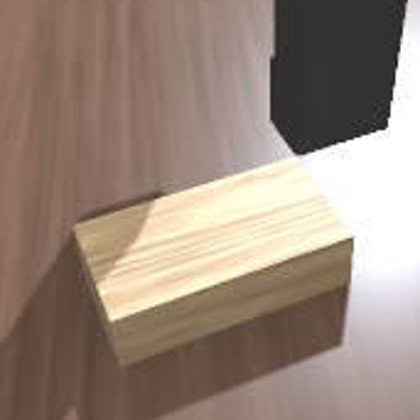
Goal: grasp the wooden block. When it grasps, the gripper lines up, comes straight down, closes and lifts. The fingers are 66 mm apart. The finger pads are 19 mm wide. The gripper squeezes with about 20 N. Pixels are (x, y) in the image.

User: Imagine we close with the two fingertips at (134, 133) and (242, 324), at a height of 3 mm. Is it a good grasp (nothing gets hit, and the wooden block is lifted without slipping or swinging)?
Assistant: Yes.
